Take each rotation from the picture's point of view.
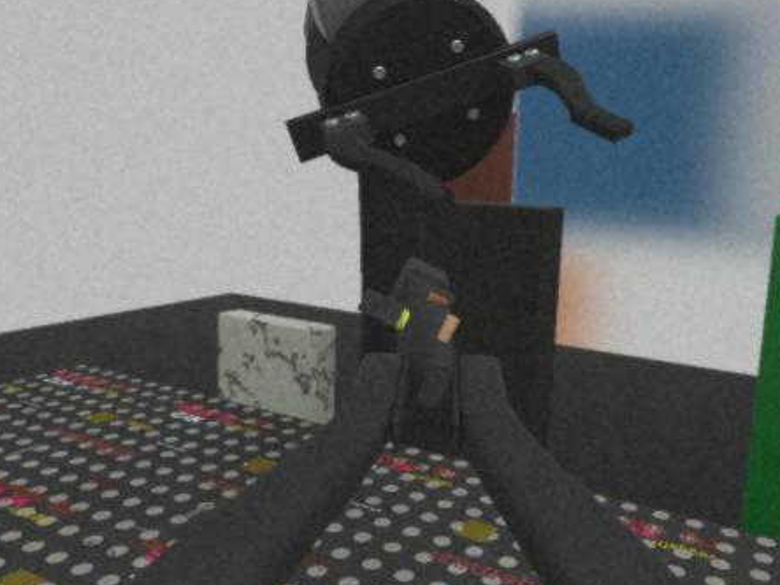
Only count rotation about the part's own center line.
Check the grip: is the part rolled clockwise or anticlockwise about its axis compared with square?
Clockwise
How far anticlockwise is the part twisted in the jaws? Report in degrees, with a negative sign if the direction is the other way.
-26
